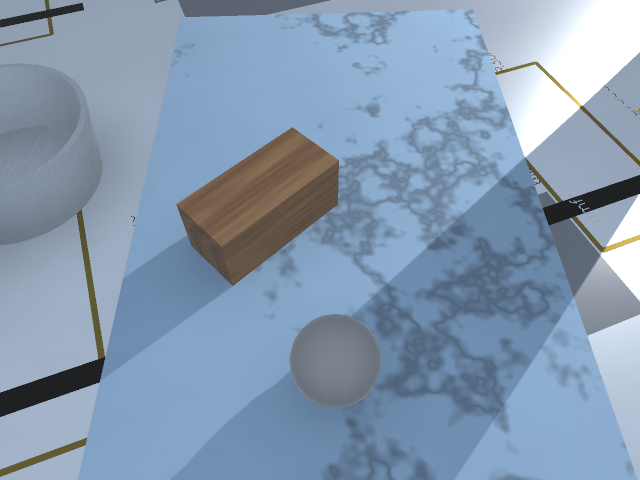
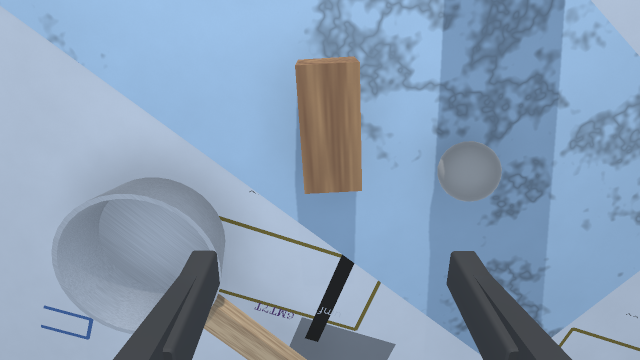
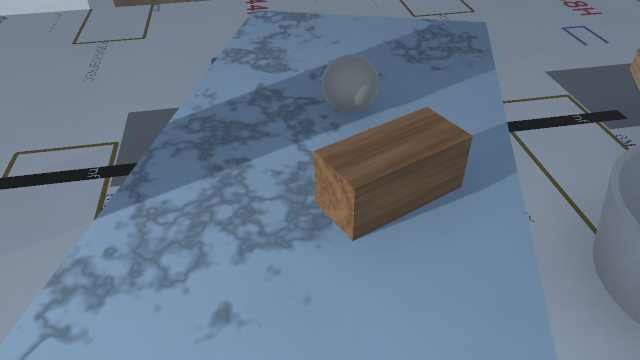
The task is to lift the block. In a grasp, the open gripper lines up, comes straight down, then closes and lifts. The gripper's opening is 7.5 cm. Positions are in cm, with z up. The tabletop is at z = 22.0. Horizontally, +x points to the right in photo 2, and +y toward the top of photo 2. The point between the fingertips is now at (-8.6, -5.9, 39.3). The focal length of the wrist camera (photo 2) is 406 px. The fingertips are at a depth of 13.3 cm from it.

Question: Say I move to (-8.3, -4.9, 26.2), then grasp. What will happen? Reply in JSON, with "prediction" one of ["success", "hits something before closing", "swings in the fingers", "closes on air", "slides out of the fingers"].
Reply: {"prediction": "closes on air"}

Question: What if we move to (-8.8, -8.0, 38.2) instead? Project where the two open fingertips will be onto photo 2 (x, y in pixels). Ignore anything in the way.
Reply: (223, 300) and (425, 300)

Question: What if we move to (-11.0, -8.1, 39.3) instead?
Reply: (155, 322) and (371, 323)

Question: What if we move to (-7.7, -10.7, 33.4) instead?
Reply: (270, 281) and (418, 282)

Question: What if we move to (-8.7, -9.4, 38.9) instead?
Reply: (225, 343) and (429, 343)

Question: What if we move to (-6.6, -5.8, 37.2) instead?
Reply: (282, 234) and (483, 235)

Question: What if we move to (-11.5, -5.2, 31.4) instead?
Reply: (193, 167) and (343, 167)

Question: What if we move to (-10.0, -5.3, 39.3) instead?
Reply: (172, 252) and (406, 253)

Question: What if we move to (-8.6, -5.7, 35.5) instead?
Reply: (239, 211) and (421, 211)
